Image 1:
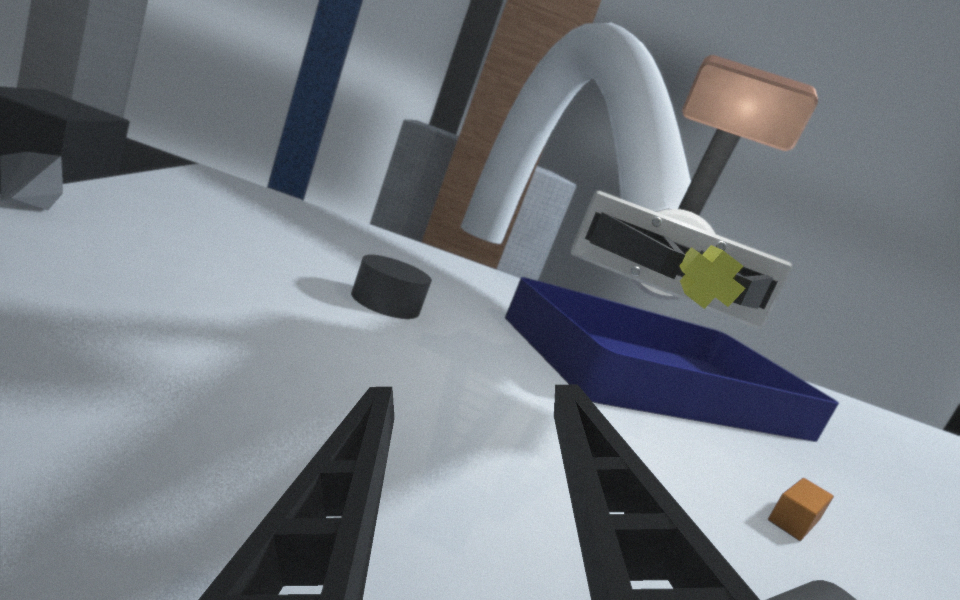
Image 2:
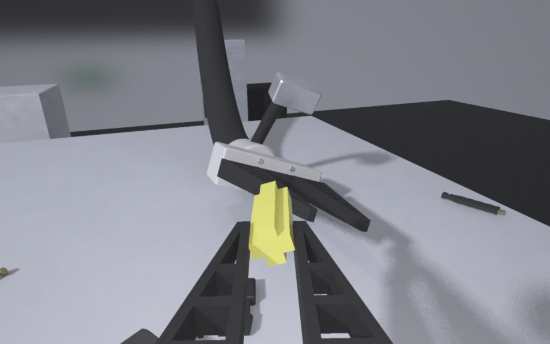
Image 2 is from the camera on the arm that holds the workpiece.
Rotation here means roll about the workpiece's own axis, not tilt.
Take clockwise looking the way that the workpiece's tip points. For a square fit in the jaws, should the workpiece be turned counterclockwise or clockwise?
clockwise
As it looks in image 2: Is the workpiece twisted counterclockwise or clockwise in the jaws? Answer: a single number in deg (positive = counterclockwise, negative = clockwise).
16.7
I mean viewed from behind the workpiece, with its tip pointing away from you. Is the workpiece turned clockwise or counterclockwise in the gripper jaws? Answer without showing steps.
counterclockwise
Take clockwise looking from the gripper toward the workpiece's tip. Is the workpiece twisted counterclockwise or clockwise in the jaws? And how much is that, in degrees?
16.7° counterclockwise
